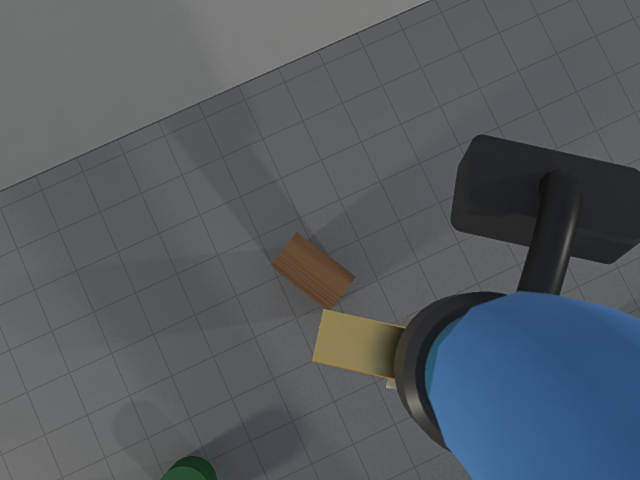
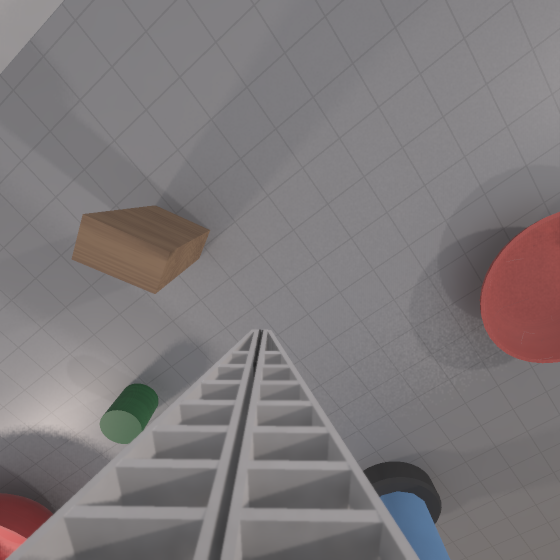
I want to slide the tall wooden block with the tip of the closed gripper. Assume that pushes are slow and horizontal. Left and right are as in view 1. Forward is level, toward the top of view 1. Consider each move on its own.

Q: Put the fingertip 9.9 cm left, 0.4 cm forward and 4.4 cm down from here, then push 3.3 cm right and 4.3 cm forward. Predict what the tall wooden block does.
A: It starts to tip over.

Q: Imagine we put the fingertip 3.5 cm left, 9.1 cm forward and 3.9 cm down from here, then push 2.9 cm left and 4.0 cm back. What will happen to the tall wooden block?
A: It starts to tip over.

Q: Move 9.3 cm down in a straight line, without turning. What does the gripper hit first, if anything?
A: Nothing

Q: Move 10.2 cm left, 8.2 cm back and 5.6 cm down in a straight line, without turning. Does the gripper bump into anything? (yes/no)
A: no

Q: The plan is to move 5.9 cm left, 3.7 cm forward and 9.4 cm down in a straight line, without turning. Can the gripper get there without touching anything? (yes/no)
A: no
